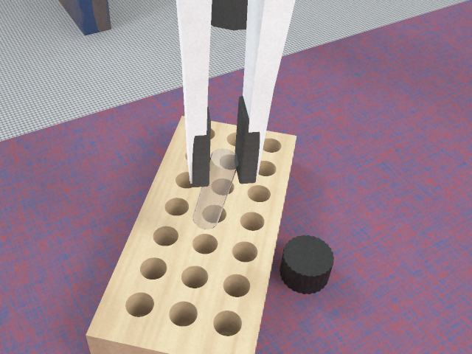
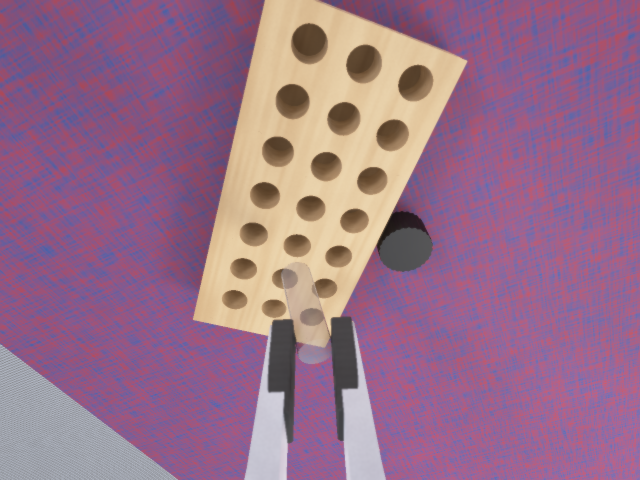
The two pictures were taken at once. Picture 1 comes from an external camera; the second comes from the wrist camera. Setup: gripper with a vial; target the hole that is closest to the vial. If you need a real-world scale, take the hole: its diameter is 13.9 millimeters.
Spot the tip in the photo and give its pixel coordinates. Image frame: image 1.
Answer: (205, 220)
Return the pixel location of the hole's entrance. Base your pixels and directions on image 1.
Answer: (205, 243)
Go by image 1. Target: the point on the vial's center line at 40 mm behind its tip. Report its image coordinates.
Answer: (222, 167)
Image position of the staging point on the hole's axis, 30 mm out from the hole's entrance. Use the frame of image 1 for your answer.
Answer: (205, 206)
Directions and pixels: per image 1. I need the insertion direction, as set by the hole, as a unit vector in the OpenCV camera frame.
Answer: [-0.05, 0.70, 0.71]
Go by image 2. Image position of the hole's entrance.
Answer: (297, 245)
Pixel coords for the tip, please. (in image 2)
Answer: (295, 272)
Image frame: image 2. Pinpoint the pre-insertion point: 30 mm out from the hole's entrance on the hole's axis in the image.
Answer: (295, 284)
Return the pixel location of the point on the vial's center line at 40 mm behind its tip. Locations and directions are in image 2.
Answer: (313, 340)
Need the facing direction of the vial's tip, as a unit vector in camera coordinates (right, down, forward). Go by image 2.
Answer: [-0.21, -0.57, 0.79]
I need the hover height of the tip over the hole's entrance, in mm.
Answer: 21 mm
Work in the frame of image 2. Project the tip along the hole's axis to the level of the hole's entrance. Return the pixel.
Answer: (296, 247)
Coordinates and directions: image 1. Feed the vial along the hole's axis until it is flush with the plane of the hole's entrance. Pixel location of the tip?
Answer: (204, 244)
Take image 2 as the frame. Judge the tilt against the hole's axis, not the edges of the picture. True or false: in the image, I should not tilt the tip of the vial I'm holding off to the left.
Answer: True
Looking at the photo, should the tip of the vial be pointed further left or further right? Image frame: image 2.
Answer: It should be pointed further right.
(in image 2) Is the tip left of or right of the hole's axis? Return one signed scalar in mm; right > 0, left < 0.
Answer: 0
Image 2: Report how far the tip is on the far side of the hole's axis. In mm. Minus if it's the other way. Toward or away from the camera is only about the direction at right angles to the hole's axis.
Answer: 1
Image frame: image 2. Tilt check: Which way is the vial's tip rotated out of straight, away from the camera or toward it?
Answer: The tip is rotated 2° toward the camera.
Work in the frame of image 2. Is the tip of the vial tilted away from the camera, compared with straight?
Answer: No
